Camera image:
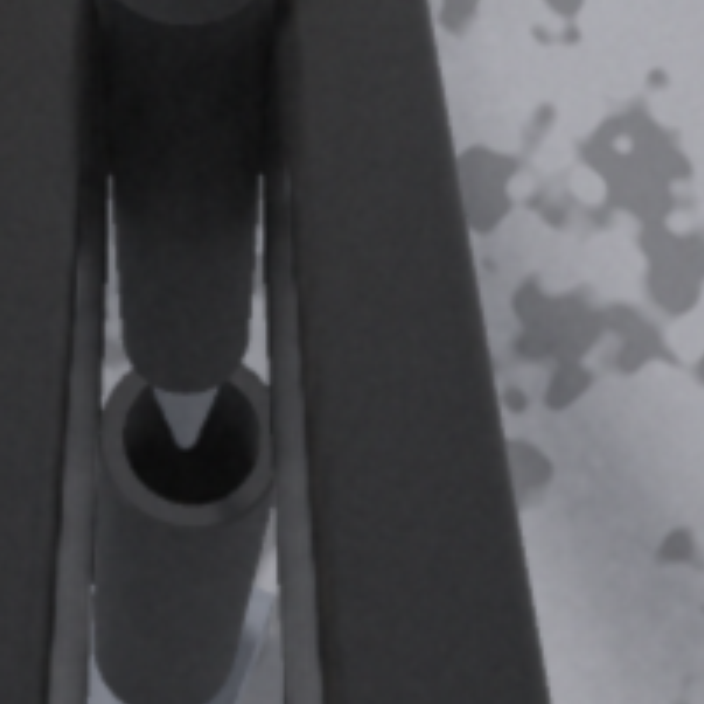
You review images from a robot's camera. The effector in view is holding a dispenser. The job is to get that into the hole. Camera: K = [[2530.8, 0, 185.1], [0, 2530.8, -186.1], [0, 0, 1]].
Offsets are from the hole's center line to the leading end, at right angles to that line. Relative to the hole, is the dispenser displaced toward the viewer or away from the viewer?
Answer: Toward the viewer
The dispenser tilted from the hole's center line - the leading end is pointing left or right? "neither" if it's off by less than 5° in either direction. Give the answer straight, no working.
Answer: neither
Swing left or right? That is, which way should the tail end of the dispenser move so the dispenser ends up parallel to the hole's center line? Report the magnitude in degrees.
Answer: right, 2°
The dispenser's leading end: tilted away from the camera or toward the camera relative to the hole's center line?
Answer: away
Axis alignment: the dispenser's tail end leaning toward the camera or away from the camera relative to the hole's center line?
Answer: toward
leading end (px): (185, 438)
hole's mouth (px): (192, 436)
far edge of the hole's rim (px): (200, 370)
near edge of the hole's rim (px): (183, 505)
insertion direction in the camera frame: [-0.04, 0.51, 0.86]
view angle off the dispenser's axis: 15°
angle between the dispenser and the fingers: 54°
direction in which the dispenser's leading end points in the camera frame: [0.00, 0.48, 0.88]
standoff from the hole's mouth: 3.6 mm
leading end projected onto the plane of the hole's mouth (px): (183, 453)
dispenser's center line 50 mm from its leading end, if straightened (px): (221, 150)
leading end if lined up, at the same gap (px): (194, 421)
